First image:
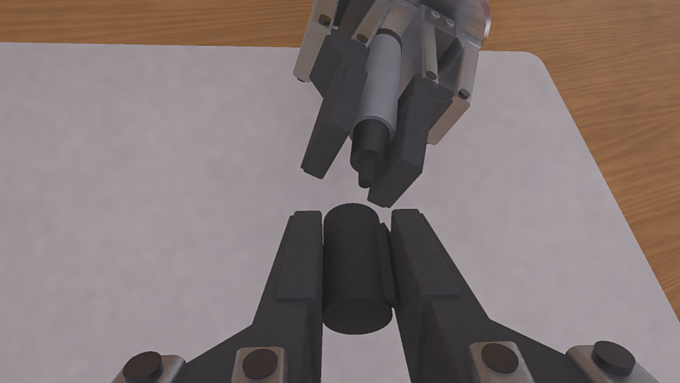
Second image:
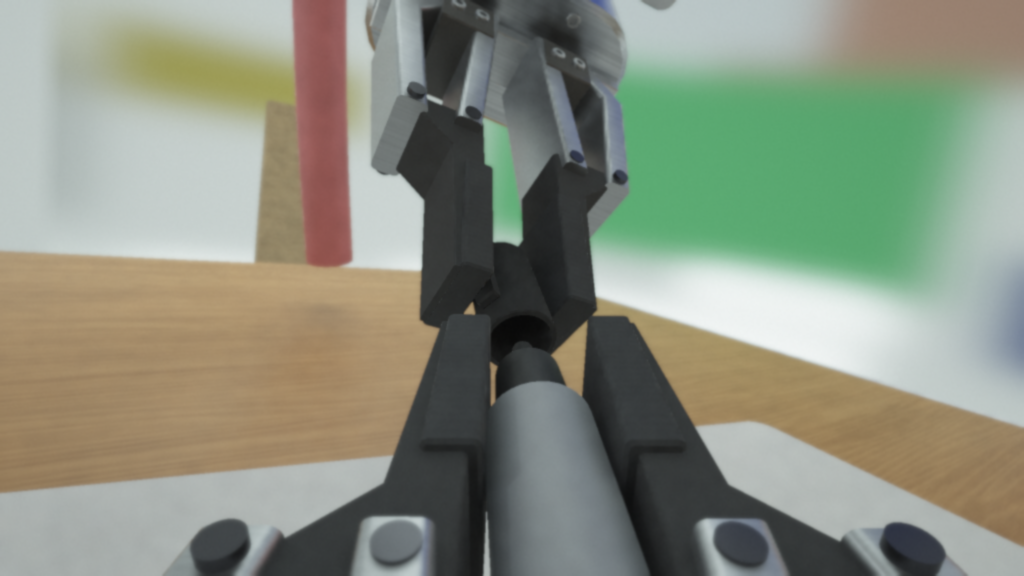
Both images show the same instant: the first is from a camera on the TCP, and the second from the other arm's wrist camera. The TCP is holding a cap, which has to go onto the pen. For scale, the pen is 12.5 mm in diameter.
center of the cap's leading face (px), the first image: (351, 222)
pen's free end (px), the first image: (364, 184)
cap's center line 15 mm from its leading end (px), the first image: (354, 265)
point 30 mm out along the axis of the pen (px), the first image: (352, 273)
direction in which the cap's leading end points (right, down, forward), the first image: [-0.02, -0.67, 0.75]
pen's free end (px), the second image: (522, 350)
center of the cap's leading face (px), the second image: (520, 341)
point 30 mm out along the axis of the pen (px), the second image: (509, 288)
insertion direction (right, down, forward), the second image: [0.08, 0.38, -0.92]
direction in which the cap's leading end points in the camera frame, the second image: [0.18, 0.54, -0.82]
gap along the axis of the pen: 11.8 mm
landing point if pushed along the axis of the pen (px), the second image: (526, 370)
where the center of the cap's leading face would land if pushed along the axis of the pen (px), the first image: (356, 191)

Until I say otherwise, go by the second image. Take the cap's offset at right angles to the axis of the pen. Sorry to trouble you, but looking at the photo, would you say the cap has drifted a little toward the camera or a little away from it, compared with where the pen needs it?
away

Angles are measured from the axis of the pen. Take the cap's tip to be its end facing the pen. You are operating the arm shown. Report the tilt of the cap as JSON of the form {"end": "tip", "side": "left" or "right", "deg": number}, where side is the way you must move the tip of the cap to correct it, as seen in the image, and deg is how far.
{"end": "tip", "side": "left", "deg": 4}

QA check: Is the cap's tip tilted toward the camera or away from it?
The tip is tilted 11° away from the camera.

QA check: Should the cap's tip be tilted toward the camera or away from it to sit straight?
The tip should be tilted 11° toward the camera.
